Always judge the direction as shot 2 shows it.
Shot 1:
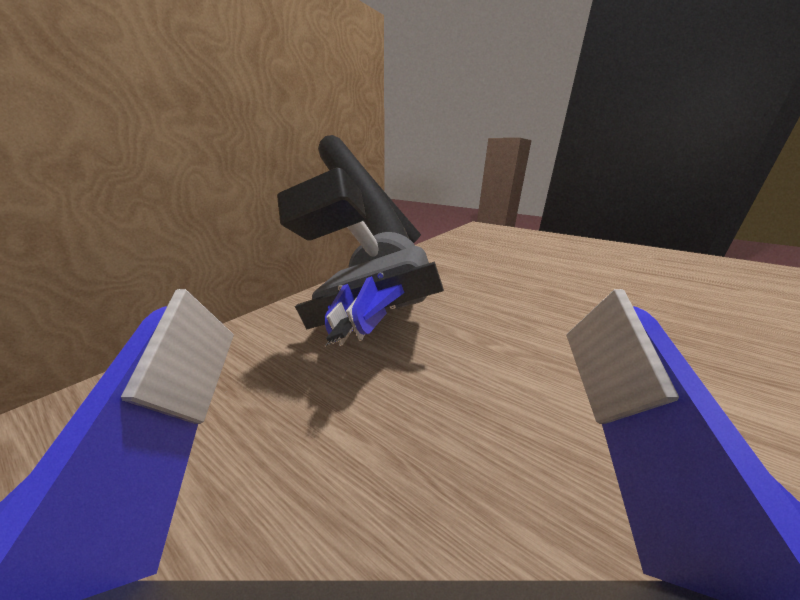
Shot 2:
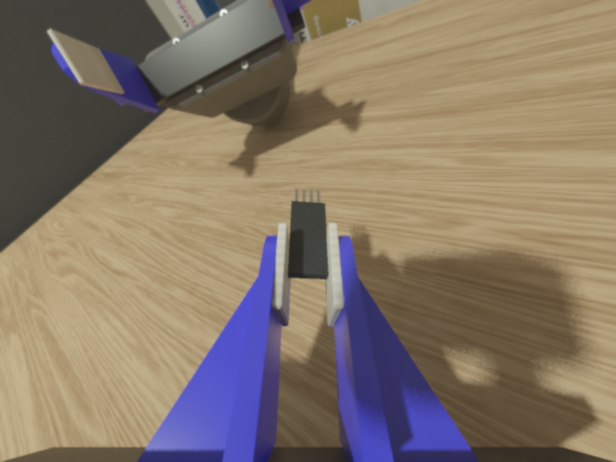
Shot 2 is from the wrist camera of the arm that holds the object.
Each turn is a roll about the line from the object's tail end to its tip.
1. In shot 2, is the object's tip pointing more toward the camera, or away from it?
Away
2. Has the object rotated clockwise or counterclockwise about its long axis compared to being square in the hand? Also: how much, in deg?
Clockwise, 6 degrees
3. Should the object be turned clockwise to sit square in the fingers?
No
